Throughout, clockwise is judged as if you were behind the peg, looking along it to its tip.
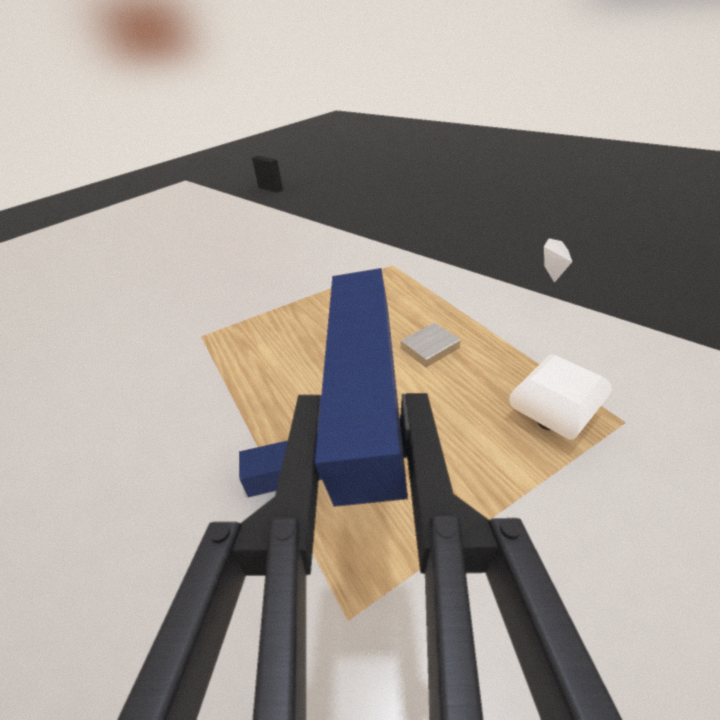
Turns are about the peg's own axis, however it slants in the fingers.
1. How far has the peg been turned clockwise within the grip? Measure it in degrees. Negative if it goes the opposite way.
-9
